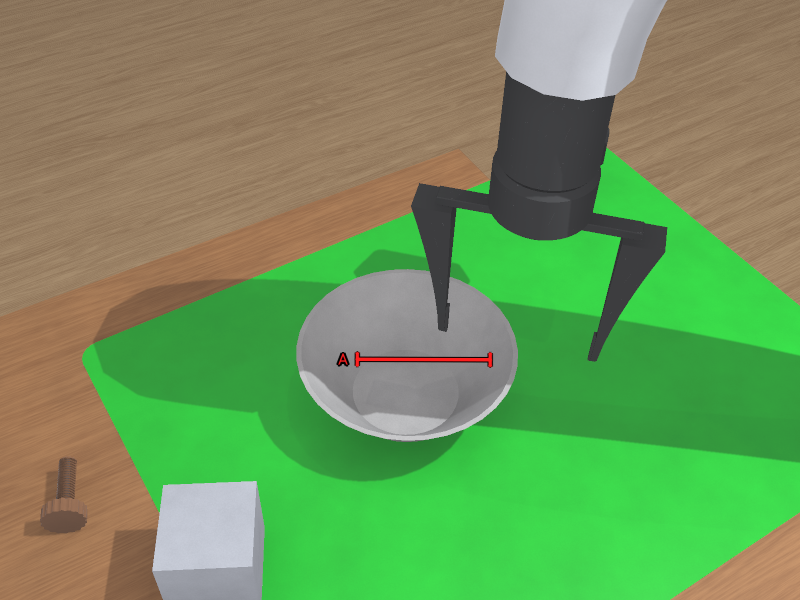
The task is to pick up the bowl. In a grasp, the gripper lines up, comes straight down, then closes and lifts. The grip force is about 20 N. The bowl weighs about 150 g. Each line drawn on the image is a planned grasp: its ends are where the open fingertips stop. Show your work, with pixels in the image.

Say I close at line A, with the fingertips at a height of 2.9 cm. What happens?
Open fingertips: (357, 359) and (490, 359)
Way in: a finger hits the bowl at (498, 344).
Answer: A finger hits the bowl on the way in.
